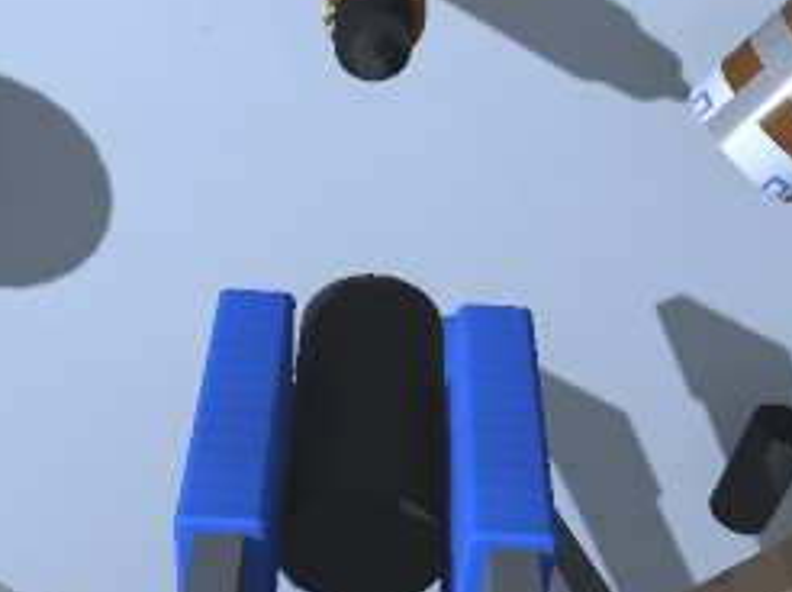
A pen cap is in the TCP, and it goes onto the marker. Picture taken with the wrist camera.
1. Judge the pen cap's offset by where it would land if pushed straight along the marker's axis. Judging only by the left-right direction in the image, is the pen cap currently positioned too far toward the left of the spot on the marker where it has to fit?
No
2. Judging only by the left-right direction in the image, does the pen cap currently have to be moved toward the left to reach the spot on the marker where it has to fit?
Yes
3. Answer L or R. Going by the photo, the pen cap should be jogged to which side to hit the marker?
L
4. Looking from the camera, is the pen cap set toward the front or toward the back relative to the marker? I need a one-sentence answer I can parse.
It is set toward the front.
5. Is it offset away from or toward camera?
Toward
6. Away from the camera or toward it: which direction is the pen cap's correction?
Away from the camera.
